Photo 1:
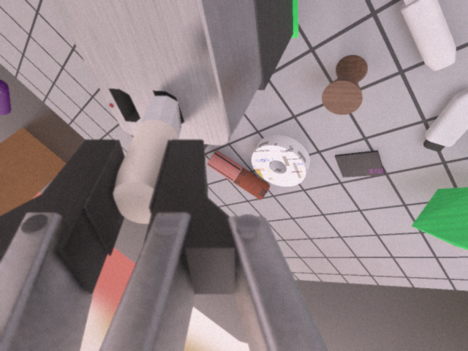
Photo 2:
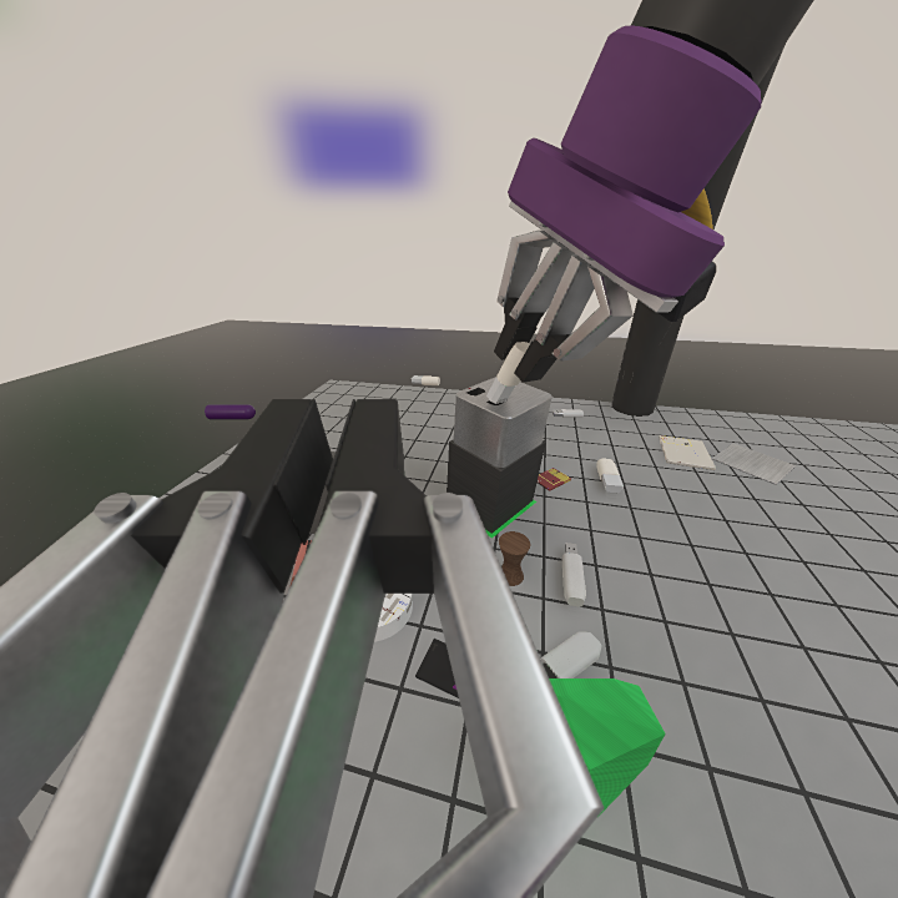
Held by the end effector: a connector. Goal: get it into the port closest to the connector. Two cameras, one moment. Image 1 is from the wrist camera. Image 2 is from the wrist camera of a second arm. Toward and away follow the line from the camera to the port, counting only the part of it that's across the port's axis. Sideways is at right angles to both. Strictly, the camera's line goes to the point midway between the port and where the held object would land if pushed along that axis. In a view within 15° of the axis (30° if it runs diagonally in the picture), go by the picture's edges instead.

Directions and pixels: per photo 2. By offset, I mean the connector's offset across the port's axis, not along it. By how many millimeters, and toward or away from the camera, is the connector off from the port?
0.7 mm toward the camera.
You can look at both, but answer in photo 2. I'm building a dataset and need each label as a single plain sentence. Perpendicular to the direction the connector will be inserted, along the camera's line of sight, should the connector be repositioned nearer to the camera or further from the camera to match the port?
It should be repositioned further from the camera.
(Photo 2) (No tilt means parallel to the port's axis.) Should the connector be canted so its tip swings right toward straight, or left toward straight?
Right
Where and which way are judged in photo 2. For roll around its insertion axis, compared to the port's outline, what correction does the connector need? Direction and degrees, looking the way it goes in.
Counterclockwise 9°
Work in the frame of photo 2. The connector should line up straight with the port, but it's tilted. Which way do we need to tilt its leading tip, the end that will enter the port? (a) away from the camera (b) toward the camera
b
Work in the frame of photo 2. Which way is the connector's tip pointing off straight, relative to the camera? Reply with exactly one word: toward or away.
away
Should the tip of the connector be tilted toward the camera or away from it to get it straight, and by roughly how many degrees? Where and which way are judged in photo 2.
Toward the camera, 10°
